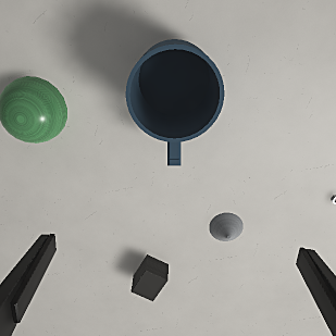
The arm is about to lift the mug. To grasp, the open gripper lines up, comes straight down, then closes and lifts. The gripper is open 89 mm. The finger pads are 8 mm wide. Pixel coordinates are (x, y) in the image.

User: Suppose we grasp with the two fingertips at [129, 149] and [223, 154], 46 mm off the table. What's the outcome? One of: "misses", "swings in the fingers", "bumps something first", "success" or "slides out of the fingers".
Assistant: success
